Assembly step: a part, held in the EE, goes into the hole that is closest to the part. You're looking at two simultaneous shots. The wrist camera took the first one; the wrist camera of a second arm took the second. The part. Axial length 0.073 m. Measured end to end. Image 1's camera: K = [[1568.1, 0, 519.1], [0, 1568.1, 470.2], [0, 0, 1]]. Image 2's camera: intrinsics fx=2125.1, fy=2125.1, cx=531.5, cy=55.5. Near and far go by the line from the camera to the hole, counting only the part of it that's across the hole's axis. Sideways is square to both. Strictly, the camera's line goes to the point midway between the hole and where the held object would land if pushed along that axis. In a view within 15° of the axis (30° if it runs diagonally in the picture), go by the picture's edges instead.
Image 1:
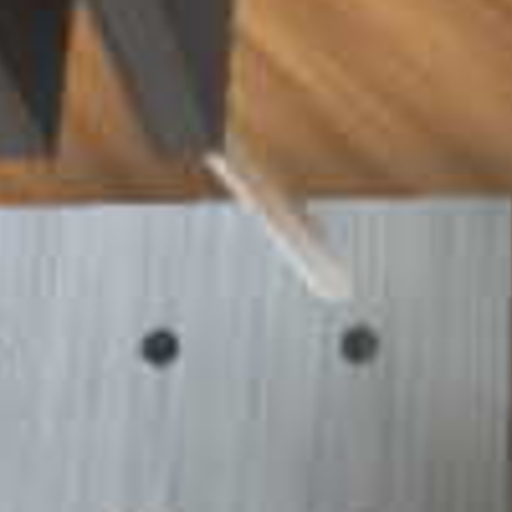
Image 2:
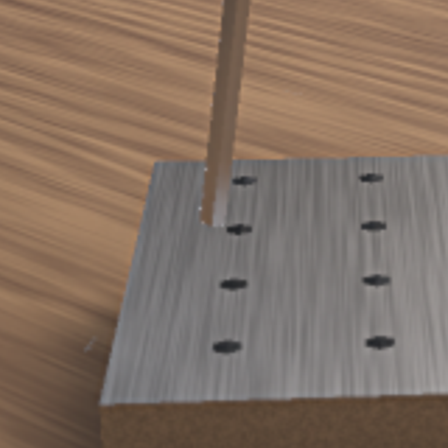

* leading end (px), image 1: (336, 285)
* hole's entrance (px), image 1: (359, 344)
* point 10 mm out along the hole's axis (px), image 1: (341, 311)
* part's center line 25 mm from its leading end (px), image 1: (241, 162)
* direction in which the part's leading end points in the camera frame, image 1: [0.22, 0.32, 0.92]
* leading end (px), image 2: (212, 221)
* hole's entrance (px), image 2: (226, 347)
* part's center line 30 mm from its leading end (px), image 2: (233, 34)
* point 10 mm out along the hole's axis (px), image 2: (224, 286)
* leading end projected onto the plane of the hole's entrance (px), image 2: (216, 344)
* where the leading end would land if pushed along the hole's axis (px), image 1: (372, 353)
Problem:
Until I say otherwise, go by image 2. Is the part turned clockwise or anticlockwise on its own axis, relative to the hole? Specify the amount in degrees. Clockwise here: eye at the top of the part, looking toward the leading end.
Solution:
Can't tell exactly from this view: somewhere between 24° clockwise and 9° anticlockwise. A closer look or another angle would help.
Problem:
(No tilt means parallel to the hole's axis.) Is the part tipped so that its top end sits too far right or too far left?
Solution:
right
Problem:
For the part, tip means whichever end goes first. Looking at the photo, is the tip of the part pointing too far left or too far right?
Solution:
It's pointing too far left.
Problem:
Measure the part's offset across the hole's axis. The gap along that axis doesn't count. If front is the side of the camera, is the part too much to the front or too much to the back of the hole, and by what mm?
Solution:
Too much to the back, 1.3 mm.
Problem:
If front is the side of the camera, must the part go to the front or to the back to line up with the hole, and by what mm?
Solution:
To the front, 1.3 mm.
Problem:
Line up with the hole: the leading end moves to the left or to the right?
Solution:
right
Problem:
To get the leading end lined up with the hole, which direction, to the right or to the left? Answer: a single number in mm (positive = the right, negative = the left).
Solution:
+1.5
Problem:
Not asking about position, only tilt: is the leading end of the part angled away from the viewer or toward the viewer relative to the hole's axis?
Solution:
away
